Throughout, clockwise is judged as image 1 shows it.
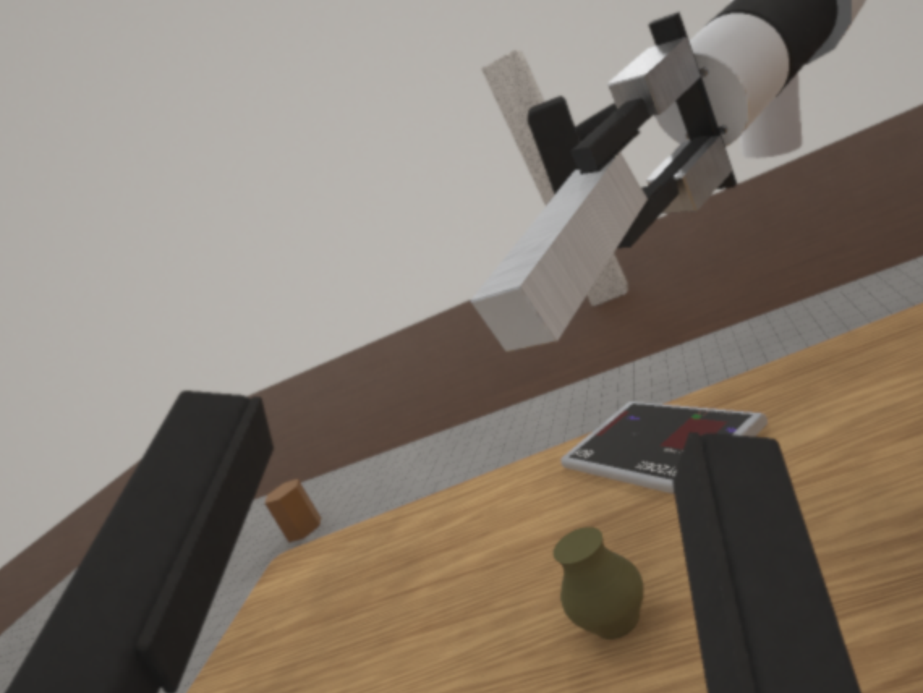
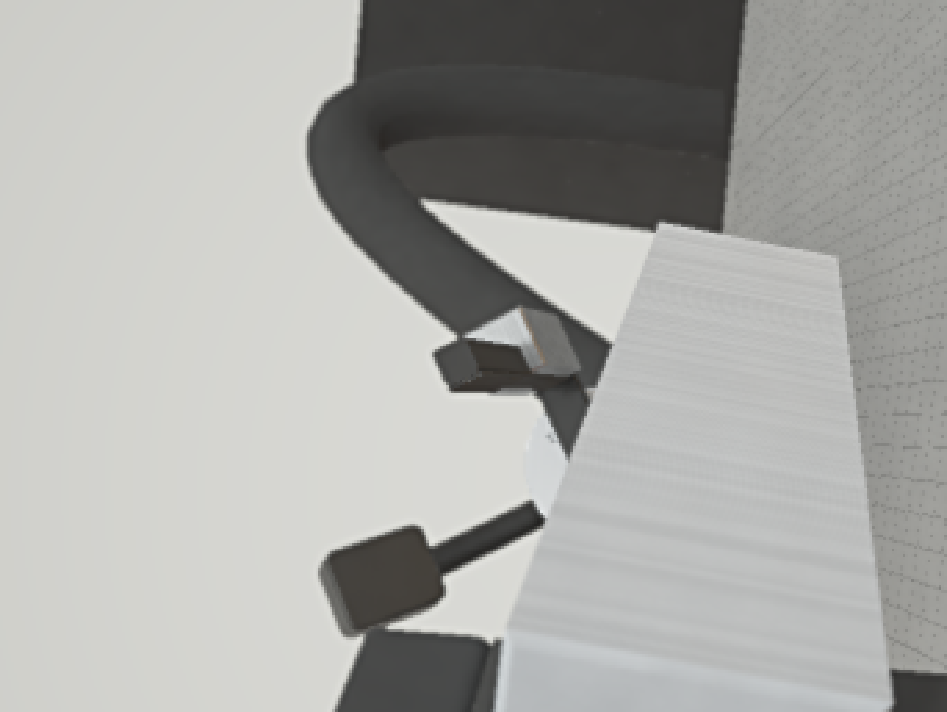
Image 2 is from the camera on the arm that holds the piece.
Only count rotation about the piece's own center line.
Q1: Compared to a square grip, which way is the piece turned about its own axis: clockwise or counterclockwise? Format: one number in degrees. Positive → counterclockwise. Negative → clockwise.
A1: 8

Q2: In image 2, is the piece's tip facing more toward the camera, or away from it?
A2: away
